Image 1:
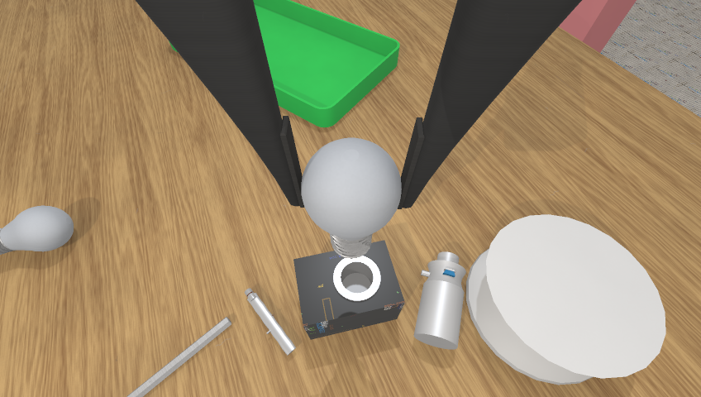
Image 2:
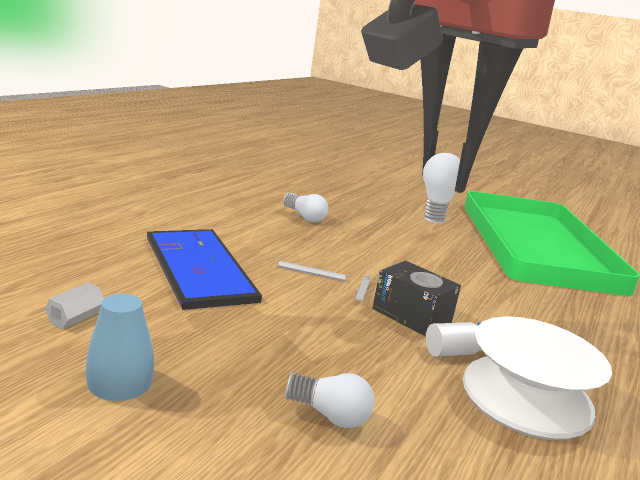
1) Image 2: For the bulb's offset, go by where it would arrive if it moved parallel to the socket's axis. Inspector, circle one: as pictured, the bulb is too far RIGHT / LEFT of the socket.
Left
